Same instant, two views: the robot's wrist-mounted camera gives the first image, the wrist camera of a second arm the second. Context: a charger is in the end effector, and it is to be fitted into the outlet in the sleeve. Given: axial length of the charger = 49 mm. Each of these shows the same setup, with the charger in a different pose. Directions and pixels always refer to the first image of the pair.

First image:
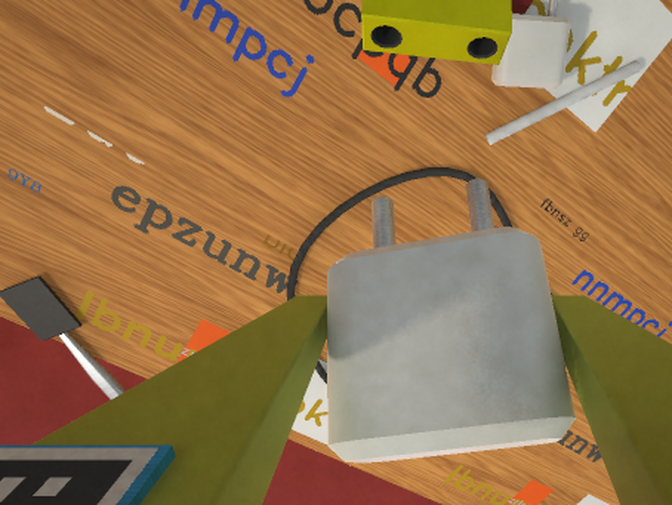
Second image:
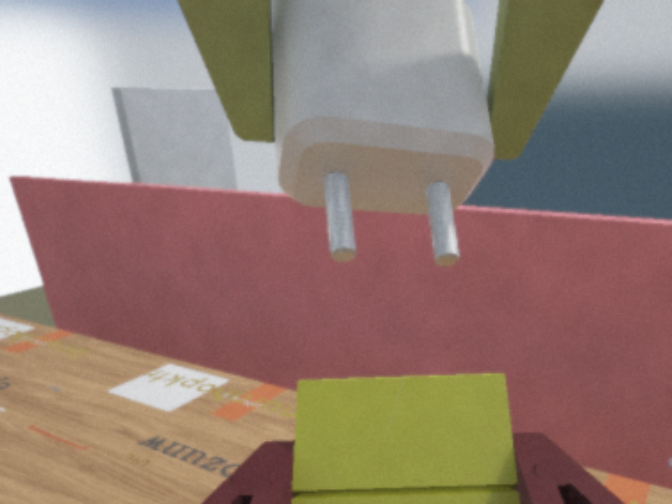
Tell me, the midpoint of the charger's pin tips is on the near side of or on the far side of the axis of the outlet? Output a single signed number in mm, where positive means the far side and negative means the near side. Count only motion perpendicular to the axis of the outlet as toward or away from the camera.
5.8
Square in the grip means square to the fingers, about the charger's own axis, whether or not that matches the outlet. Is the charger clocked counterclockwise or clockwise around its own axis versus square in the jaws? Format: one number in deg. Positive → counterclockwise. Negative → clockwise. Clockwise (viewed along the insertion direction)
10
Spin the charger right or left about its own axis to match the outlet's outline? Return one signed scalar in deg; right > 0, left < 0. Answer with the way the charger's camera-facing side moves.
17
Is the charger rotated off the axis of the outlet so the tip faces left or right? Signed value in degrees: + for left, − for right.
6
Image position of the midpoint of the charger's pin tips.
(428, 192)
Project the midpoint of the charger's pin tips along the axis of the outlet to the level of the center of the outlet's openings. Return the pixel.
(431, 62)

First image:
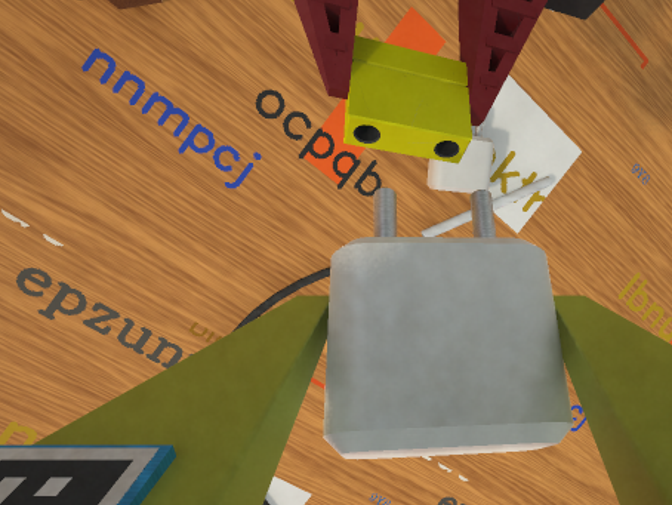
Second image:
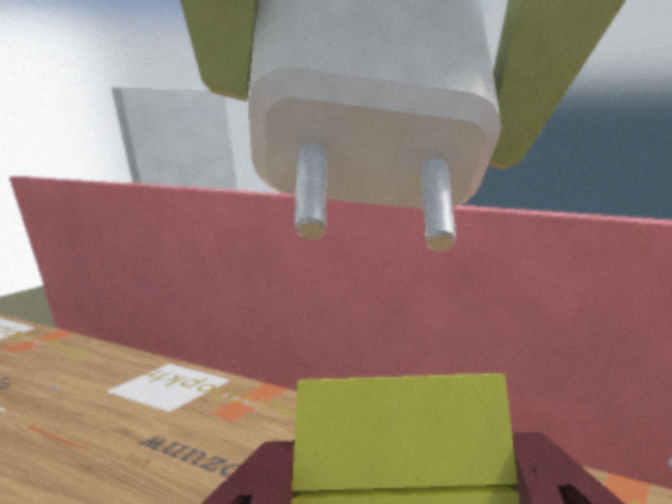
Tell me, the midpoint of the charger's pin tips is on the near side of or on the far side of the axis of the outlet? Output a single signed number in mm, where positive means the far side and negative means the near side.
-8.3
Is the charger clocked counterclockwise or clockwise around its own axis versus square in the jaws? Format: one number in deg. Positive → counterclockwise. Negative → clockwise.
-6
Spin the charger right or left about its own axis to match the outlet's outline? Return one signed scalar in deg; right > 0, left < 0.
11
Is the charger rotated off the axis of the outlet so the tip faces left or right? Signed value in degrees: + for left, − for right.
1
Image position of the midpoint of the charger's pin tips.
(433, 193)
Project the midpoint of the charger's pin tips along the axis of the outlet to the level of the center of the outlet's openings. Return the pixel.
(430, 115)

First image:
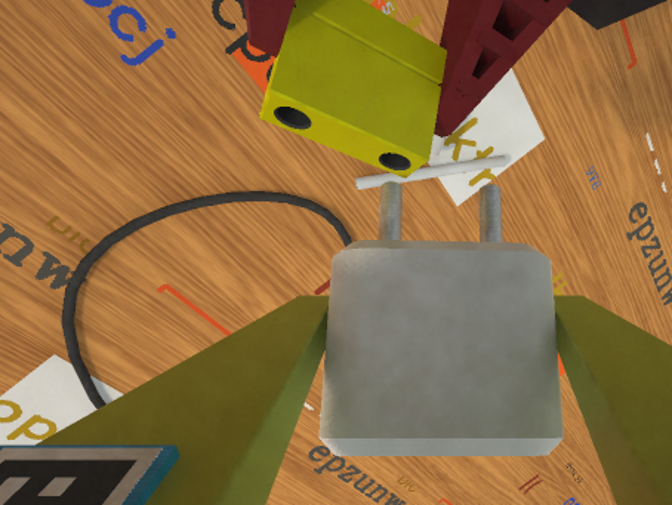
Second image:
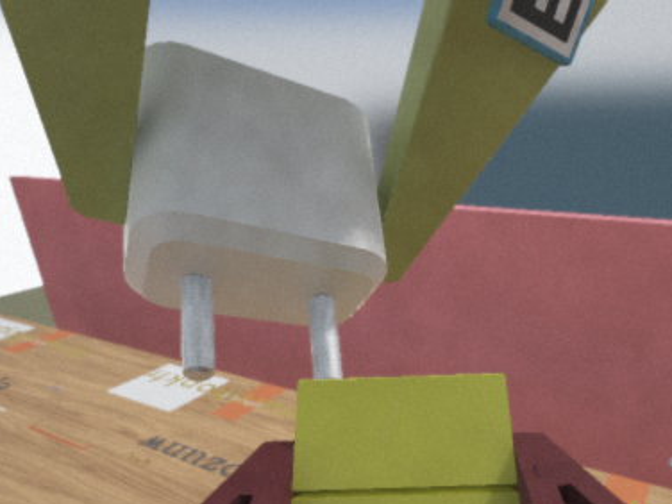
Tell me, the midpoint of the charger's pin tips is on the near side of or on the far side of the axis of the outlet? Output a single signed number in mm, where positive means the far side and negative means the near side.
6.0
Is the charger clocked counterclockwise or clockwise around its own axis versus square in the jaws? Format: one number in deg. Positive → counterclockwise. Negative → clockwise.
-3
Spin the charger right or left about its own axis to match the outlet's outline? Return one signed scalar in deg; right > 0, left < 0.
29
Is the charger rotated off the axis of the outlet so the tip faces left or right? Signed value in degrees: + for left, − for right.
7
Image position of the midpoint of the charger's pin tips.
(440, 187)
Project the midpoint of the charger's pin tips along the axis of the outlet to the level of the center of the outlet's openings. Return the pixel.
(442, 179)

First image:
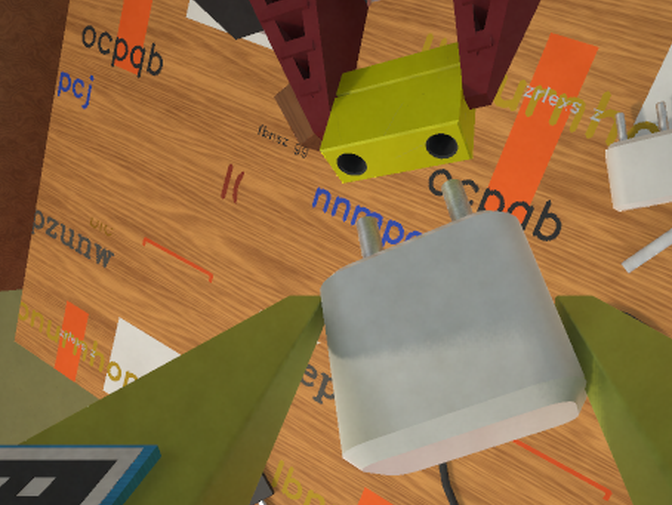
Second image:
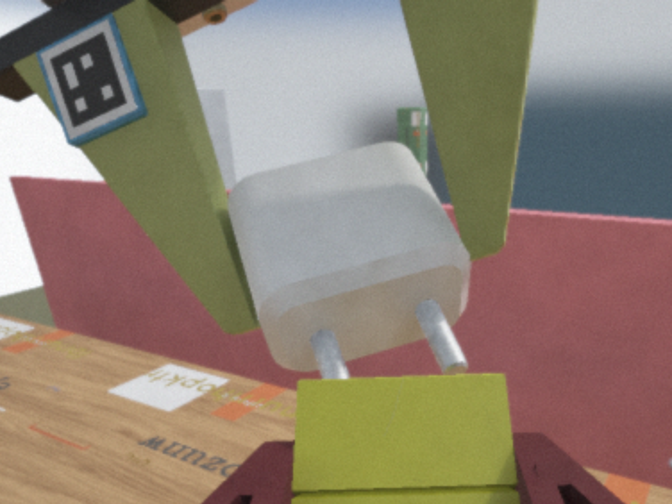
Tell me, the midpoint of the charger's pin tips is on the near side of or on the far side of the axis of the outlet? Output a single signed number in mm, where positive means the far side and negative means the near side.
7.5
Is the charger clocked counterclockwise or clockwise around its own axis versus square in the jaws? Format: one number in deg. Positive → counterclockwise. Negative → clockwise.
18
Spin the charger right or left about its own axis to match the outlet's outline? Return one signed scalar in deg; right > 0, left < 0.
0
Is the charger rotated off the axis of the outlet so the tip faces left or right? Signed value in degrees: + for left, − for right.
18
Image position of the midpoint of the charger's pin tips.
(408, 203)
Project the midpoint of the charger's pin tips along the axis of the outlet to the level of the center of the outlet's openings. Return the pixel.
(410, 186)

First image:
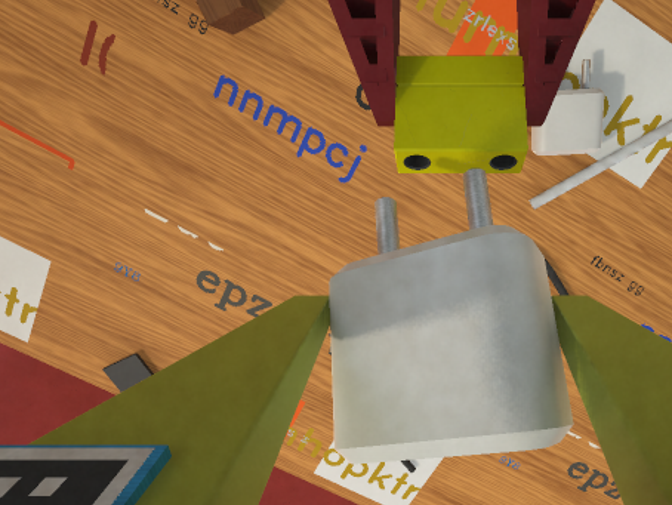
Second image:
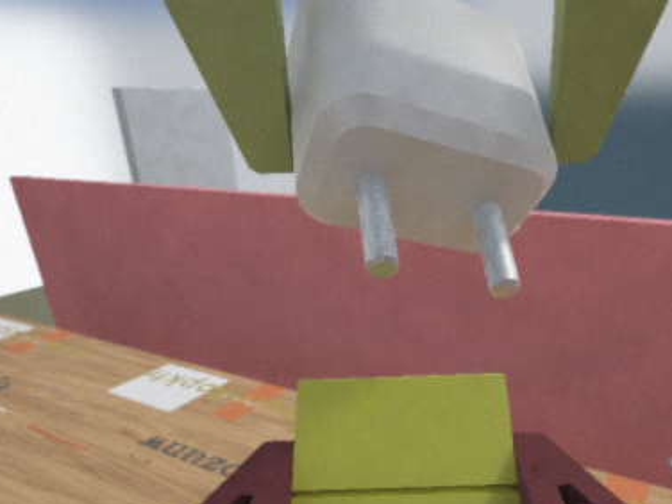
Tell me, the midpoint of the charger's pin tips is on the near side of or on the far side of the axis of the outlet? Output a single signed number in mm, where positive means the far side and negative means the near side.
-9.9
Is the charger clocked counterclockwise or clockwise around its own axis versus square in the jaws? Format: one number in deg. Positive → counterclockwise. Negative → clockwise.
24
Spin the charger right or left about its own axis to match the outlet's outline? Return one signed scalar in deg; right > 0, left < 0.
24
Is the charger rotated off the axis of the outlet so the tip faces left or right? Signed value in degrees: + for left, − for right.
6
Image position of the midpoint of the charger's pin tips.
(427, 187)
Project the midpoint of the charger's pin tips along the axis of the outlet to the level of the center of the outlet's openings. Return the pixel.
(428, 135)

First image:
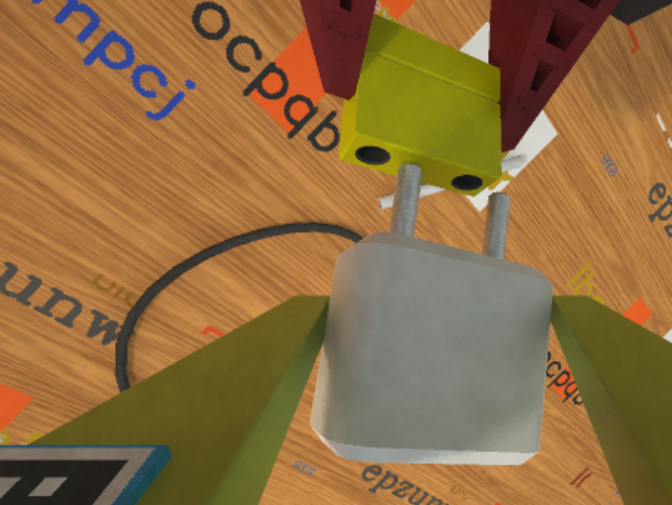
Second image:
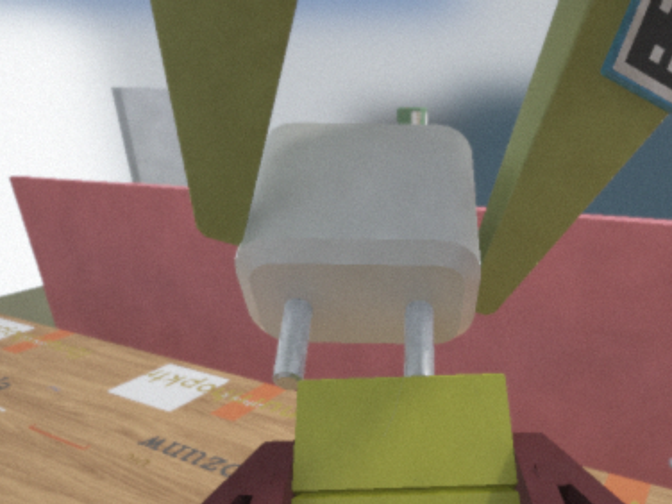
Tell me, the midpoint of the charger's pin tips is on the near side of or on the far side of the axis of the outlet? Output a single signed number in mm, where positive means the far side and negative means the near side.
2.5
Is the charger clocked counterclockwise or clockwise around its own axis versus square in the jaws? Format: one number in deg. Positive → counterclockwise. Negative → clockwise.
-27
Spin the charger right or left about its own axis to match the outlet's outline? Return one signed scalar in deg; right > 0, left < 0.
1
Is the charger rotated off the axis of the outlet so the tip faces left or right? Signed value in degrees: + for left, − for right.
-6
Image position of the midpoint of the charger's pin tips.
(457, 181)
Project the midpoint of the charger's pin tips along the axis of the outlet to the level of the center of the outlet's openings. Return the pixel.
(457, 177)
